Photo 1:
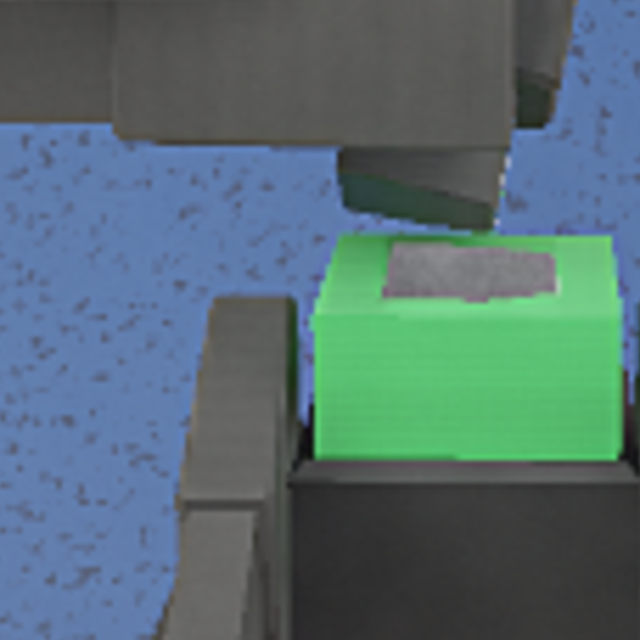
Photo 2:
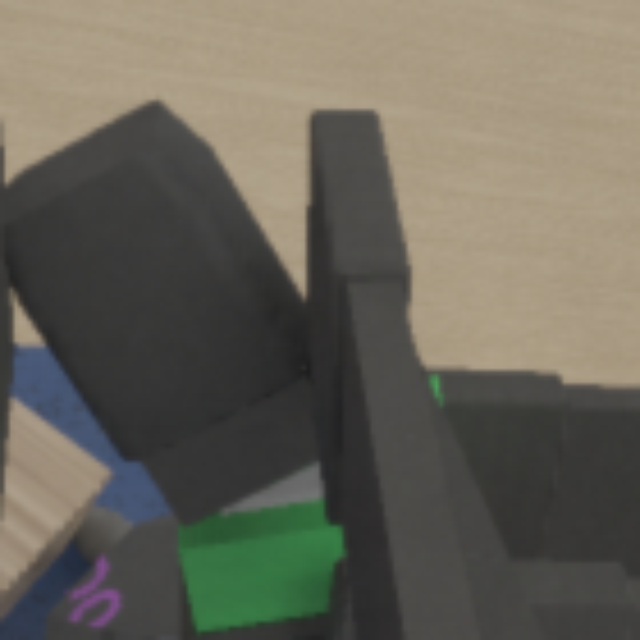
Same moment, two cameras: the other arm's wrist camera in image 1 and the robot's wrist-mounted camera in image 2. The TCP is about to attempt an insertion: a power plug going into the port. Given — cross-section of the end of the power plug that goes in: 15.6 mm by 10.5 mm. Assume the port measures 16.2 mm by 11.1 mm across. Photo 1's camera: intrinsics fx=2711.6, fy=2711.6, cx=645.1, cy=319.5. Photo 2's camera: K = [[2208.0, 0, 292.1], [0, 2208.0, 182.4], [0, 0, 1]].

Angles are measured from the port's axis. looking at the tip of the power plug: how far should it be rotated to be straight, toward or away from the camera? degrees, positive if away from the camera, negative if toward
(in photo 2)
+12°
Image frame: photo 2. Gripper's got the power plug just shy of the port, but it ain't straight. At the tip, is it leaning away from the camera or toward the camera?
Toward
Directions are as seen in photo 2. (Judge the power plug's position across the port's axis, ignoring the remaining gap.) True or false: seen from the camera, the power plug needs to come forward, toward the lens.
False
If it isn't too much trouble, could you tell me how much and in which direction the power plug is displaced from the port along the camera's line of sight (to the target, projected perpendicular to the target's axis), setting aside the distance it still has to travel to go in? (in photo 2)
3.6 mm toward the camera
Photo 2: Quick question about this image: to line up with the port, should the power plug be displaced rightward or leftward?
It should be displaced rightward.
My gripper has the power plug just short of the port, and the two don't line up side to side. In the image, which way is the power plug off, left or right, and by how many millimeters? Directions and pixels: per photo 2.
Left, 3.8 mm
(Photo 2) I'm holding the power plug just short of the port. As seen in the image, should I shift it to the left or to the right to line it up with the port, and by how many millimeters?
To the right, 3.8 mm
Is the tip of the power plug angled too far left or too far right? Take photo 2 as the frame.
Too far right
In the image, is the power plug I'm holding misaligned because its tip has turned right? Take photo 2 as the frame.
Yes
